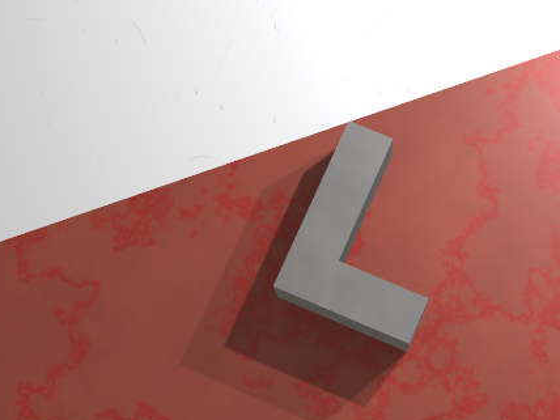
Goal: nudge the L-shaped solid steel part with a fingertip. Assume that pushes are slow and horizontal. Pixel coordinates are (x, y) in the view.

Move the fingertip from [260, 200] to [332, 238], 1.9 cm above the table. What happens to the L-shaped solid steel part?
It slides along with almost no turn.
